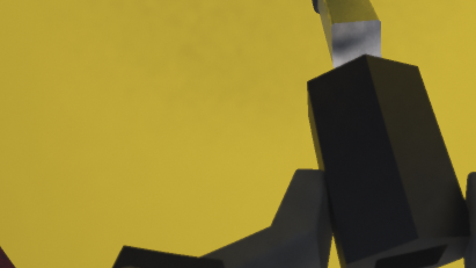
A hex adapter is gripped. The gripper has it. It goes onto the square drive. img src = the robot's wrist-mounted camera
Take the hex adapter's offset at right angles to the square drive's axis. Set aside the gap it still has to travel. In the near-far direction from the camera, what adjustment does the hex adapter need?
Move it farther from the camera.
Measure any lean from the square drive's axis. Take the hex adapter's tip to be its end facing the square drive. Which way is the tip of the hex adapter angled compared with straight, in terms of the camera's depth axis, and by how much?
Toward the camera, 25°
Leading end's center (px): (361, 91)
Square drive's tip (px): (356, 44)
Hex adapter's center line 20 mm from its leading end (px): (383, 172)
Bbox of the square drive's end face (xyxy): [331, 19, 381, 68]
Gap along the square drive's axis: 23.2 mm
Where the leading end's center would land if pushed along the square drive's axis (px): (345, 44)
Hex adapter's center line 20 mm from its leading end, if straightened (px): (379, 145)
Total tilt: 25°
